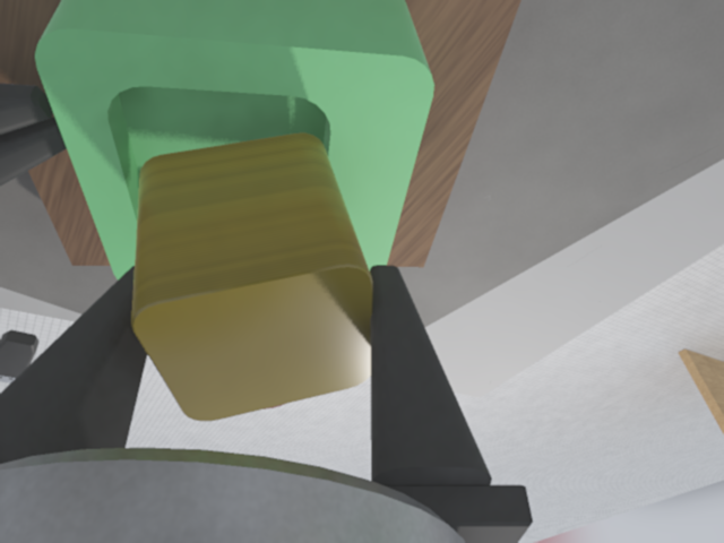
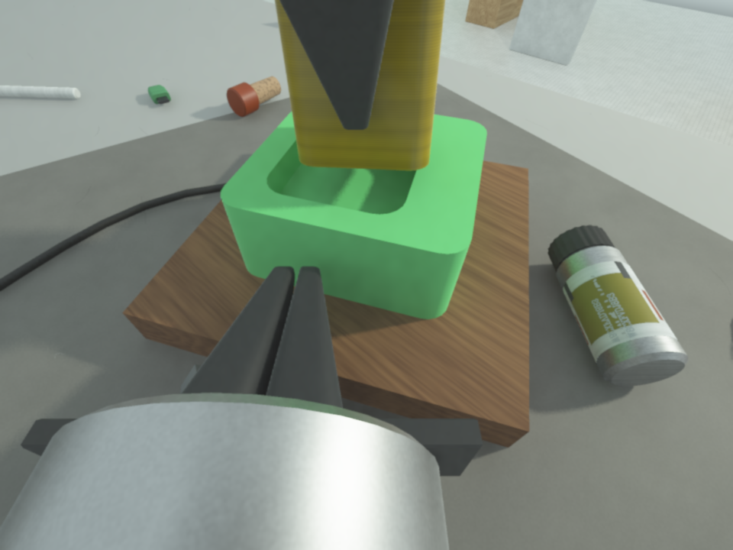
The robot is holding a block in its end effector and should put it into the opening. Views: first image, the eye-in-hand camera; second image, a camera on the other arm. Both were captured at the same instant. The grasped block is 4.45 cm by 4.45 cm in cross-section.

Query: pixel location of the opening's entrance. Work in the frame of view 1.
(228, 179)
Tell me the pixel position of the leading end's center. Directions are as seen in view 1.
(248, 214)
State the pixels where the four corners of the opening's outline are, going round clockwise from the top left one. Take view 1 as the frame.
(97, 83), (334, 98), (318, 245), (142, 243)
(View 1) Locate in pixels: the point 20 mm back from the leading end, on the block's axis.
(256, 267)
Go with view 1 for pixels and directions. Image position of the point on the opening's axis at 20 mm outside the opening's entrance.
(223, 235)
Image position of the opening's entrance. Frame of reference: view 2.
(349, 162)
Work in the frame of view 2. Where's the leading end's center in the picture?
(369, 142)
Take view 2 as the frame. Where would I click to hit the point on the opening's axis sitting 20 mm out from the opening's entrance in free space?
(348, 110)
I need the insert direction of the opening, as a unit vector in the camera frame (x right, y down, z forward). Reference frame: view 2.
[-0.03, 0.64, 0.77]
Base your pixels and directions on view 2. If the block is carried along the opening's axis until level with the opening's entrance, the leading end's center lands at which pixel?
(368, 158)
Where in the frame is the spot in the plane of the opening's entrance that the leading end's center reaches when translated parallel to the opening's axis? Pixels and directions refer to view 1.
(248, 197)
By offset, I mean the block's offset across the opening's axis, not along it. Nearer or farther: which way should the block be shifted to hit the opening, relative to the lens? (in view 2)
Nearer
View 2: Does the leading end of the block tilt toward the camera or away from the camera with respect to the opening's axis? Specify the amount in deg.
toward, 8.6 deg
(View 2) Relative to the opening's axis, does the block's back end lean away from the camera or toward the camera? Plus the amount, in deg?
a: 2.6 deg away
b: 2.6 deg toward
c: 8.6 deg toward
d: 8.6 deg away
d
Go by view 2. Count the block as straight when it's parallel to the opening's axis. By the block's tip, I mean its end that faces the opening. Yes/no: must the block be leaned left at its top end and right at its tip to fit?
no
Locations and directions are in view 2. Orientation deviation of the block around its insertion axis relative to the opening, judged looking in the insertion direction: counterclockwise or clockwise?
counterclockwise
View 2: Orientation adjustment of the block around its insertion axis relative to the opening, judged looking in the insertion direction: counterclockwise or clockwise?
clockwise
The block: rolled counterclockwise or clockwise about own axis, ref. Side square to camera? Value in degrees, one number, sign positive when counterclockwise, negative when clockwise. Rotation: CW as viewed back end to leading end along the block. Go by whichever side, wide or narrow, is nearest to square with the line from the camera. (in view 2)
-7.7
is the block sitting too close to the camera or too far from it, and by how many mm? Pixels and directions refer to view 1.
too far from the camera, 6 mm
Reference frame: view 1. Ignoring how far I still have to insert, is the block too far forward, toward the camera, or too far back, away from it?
It's too far back.
